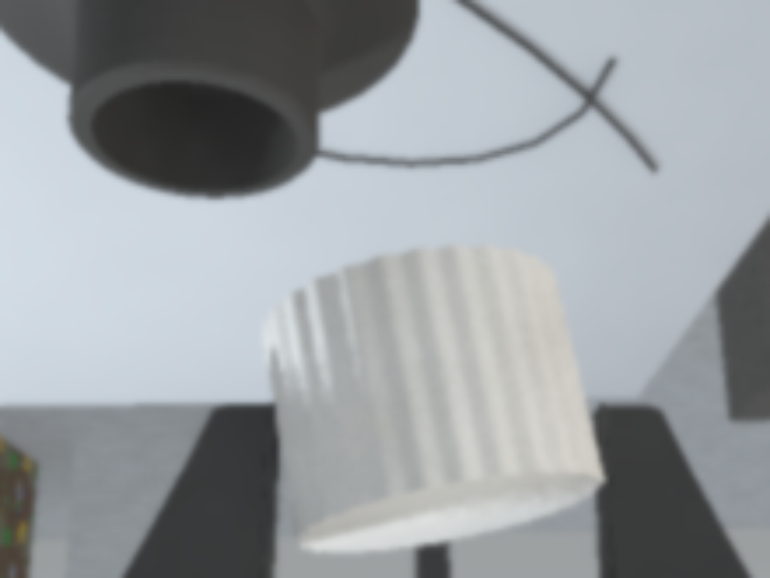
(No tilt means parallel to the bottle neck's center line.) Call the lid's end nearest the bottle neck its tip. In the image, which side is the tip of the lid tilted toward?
Left
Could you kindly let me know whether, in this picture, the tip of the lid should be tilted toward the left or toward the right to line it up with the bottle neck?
The tip should be tilted toward the right.
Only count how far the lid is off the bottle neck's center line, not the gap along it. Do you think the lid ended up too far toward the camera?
No
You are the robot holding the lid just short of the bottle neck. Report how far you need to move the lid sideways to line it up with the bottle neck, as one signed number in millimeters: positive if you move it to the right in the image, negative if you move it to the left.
-26.4 mm
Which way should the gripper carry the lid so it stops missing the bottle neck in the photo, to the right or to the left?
It should carry it to the left.
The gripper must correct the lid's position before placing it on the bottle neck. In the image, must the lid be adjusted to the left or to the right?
To the left
